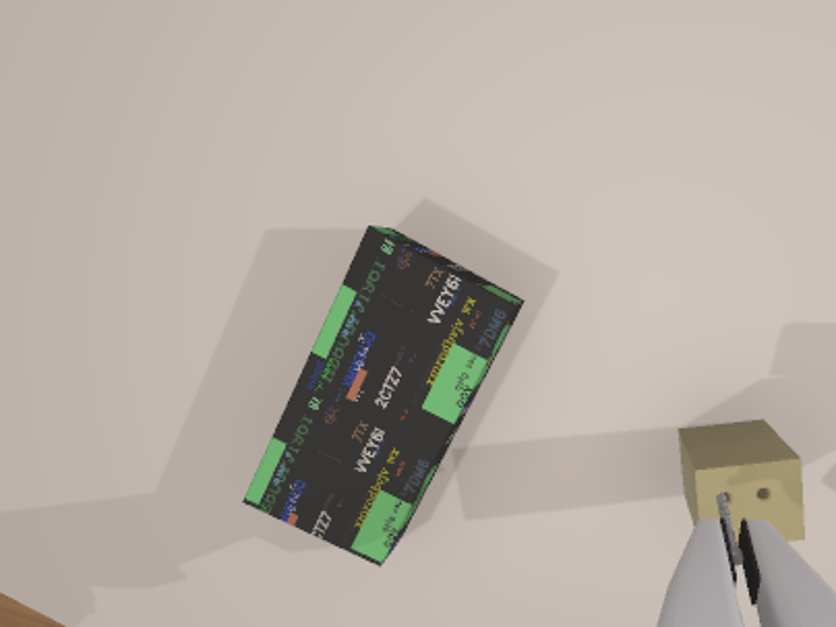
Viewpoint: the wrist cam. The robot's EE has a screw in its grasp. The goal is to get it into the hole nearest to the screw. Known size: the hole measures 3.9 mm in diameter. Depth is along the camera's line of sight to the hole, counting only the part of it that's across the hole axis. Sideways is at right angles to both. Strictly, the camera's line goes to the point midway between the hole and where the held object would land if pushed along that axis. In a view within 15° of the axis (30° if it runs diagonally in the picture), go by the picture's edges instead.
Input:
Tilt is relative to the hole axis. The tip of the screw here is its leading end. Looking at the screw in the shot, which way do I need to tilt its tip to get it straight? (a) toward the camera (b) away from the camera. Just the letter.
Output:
b

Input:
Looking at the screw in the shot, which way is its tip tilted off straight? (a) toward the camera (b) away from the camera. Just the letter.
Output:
a

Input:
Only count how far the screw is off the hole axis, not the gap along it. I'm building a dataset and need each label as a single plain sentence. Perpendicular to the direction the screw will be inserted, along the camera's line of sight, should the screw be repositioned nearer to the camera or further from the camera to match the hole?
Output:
It should be repositioned further from the camera.

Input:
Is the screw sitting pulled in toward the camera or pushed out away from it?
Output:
Pulled in toward the camera, 4.1 mm.

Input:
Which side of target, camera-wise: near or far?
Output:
Near.

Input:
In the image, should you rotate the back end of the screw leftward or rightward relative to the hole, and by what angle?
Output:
Rightward, 9°

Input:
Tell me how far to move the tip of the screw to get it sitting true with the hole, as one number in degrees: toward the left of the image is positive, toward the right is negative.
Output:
9°

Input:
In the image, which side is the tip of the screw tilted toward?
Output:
Right
